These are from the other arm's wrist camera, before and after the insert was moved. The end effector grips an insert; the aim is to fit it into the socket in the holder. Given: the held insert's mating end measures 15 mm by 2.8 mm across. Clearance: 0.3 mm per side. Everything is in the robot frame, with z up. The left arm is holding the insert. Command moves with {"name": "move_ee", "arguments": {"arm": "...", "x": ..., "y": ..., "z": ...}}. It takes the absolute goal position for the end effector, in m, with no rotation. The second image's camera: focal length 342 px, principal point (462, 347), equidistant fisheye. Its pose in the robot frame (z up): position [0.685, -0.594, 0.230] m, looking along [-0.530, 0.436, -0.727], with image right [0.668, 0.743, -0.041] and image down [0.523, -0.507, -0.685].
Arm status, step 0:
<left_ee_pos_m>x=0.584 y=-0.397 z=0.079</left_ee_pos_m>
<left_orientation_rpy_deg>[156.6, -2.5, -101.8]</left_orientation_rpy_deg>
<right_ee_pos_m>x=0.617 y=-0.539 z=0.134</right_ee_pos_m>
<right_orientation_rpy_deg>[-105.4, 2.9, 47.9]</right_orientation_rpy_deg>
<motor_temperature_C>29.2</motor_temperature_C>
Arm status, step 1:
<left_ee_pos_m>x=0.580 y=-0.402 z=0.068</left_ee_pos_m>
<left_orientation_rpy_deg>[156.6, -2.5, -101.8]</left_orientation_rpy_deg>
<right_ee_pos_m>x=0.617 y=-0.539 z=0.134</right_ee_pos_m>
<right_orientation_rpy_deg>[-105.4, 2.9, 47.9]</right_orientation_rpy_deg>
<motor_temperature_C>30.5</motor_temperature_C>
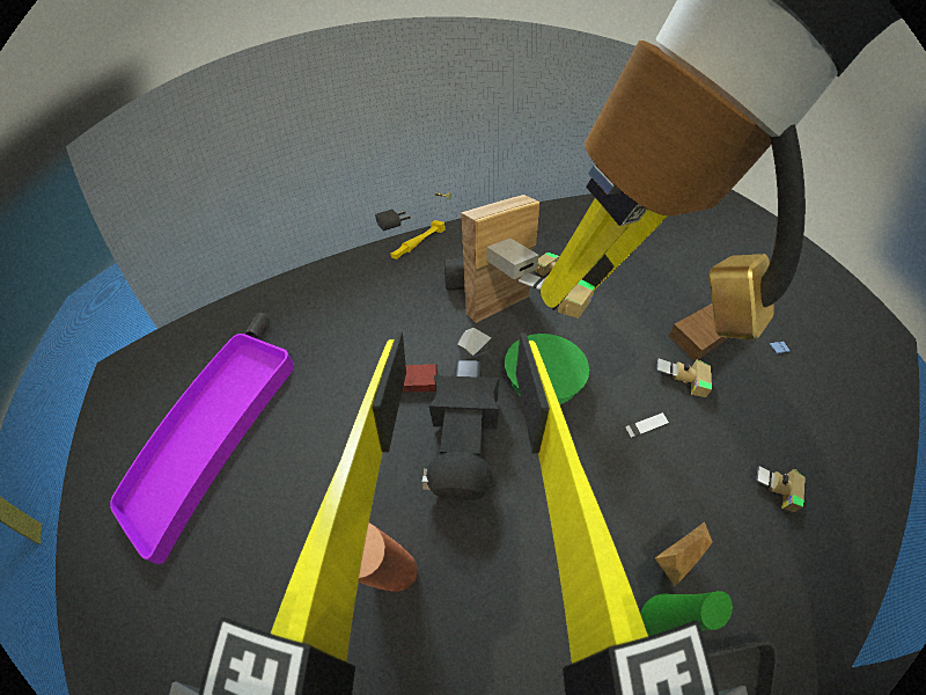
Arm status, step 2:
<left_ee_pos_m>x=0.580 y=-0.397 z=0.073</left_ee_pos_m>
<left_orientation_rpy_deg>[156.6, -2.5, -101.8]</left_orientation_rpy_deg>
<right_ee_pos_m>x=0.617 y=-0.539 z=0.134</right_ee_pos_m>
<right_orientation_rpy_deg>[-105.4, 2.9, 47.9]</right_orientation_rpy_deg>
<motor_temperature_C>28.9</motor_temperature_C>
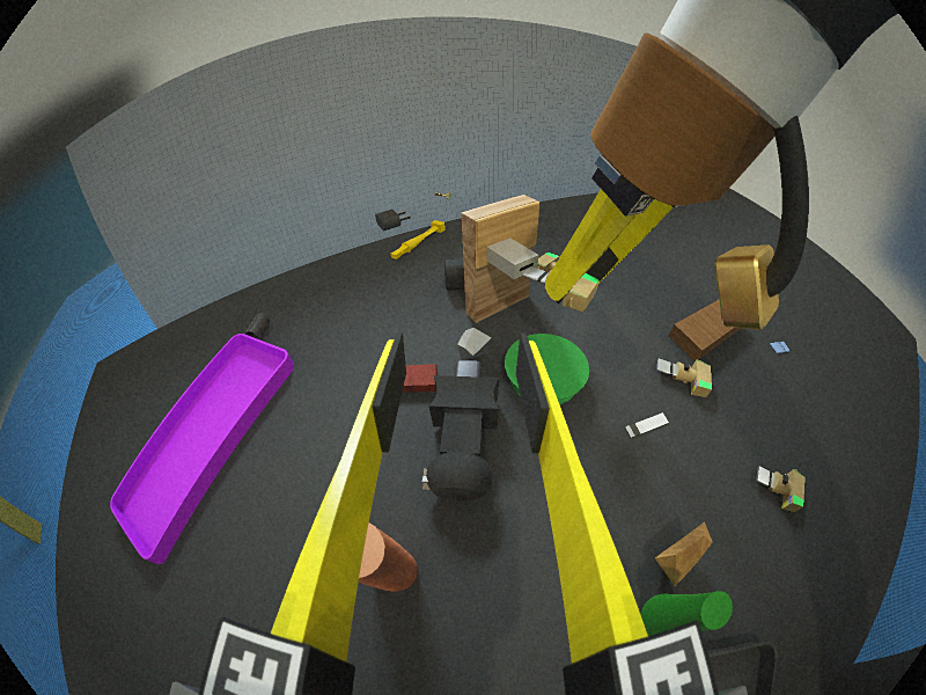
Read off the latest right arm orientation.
[-105.4, 2.9, 47.9]

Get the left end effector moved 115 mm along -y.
{"name": "move_ee", "arguments": {"arm": "left", "x": 0.580, "y": -0.512, "z": 0.073}}

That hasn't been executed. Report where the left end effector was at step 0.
x=0.584 y=-0.397 z=0.079
